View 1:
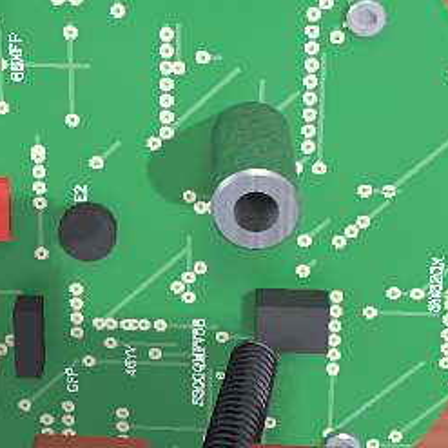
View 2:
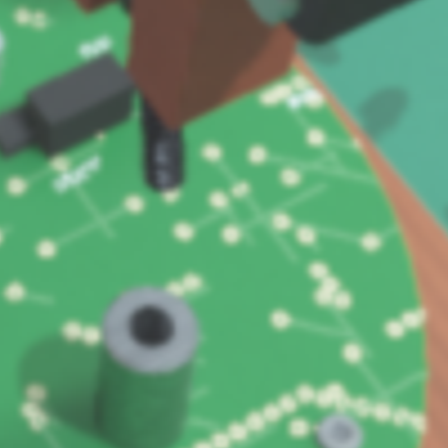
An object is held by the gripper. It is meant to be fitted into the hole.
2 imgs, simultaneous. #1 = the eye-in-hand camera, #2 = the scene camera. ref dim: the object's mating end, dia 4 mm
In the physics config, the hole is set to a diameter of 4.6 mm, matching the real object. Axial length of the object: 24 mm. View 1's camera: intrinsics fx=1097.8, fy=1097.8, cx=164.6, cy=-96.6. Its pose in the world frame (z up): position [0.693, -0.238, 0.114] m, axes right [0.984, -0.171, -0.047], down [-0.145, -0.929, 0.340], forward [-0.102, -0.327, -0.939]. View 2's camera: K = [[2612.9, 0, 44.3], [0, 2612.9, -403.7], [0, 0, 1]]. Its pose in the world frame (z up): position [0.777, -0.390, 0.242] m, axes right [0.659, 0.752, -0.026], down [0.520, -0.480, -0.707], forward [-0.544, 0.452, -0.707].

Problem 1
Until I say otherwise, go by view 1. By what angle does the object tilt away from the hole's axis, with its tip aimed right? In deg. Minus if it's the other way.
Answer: +12
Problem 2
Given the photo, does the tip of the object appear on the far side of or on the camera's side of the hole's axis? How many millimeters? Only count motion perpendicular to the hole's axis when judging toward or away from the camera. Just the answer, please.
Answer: camera's side, 0.3 mm
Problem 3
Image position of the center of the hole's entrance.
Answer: x=256, y=212
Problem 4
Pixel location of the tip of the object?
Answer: x=254, y=359
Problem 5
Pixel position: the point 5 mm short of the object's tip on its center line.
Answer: x=243, y=402
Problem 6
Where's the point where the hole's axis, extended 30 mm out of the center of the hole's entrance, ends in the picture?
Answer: x=269, y=431
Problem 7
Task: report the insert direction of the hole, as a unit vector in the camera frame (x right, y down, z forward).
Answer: [0.05, -0.27, 0.96]
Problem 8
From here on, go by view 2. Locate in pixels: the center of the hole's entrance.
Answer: x=150, y=326
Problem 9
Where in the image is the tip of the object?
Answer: x=164, y=178
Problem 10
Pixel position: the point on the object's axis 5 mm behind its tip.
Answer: x=162, y=137
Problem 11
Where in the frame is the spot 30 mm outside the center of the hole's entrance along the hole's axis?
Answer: x=173, y=136
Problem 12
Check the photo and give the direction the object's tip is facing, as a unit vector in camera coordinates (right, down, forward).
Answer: [0.07, 0.84, 0.54]
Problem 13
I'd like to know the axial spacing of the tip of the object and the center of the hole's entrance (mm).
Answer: 22.5 mm
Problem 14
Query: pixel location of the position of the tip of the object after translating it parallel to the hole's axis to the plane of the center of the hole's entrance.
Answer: x=148, y=318
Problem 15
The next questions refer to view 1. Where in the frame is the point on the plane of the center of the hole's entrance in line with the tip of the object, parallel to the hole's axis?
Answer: x=247, y=209
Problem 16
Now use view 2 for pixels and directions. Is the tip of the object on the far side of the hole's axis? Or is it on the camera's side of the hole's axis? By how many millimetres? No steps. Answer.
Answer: far side, 0.8 mm
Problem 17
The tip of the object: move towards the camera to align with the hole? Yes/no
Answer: yes
